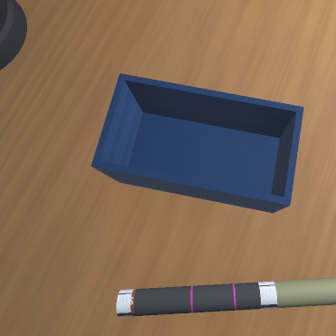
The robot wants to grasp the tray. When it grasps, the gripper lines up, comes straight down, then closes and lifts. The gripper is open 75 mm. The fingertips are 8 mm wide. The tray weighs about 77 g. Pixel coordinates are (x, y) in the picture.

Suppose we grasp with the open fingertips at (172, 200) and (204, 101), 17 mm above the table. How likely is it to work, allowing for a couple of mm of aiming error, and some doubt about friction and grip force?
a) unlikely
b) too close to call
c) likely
c
